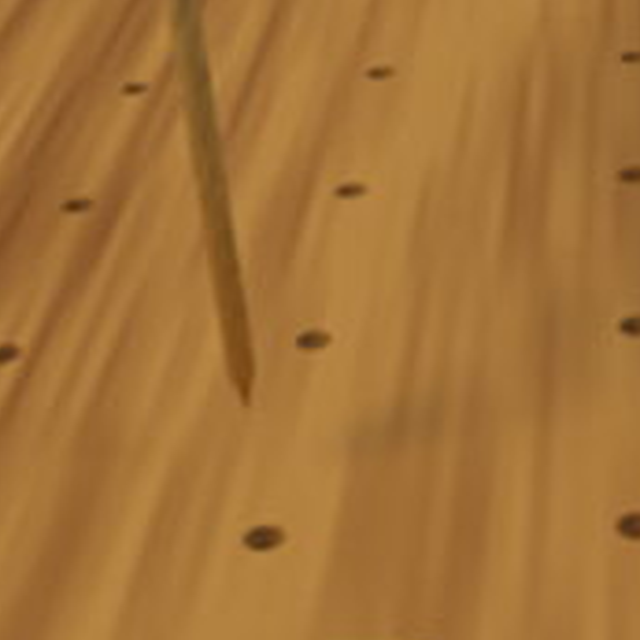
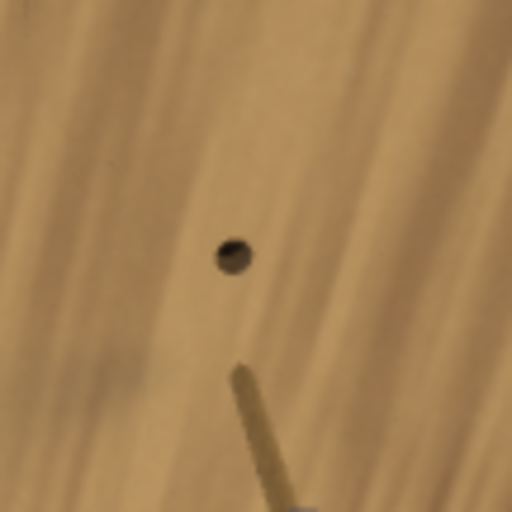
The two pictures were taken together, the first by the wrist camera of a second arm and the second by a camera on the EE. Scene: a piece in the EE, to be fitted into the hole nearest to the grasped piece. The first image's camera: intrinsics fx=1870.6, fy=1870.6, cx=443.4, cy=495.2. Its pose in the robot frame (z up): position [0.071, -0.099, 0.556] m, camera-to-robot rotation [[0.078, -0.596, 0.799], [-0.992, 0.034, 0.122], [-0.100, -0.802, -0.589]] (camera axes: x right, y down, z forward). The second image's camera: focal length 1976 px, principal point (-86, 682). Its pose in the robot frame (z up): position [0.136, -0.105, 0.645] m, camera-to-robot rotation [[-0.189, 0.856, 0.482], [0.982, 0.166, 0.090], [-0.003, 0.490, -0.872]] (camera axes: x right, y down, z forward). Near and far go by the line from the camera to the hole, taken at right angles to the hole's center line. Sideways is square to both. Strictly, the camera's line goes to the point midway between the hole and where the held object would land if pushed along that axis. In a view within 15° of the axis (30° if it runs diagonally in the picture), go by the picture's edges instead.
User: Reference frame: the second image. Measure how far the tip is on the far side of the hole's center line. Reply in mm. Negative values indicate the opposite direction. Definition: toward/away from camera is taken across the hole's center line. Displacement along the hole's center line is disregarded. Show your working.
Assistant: The second image: tip at (238, 364), hole at (234, 256)
The first image: tip at (246, 407), hole at (264, 537)
Let g be the gap along the axis, d the offset away from the second image's camera, and s the offset to the right in the second image
s ≈ -3.4 mm
In the second image it looks 8.7 mm out along the axis: 0.33 g + 0.94 d + 0.03 s = 8.7
In the first image it looks 10.3 mm out along the axis: 0.8 g + 0.55 d - 0.22 s = 10.3
Solving: g = 7.3 mm, d = 6.8 mm
Answer: +6.8
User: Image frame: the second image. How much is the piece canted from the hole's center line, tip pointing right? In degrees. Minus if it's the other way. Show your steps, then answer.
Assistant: Tip at (238, 364)
20 mm back along its center line: (265, 451)
If it were straight, that would be at (272, 451)
The difference has a component of 6.4 px left
At about 12.73 px/mm, that's 6.4 / 12.73 = 0.5 mm
Its rear end leans asin(0.5 / 20) = 1° that way, so its tip points right
Answer: +1
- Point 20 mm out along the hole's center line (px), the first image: (220, 315)
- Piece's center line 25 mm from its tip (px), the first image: (199, 110)
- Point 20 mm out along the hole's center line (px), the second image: (267, 330)
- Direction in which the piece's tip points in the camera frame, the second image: [0.03, -0.49, 0.87]
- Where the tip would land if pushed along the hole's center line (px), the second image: (227, 337)
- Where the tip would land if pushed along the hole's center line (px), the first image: (261, 481)
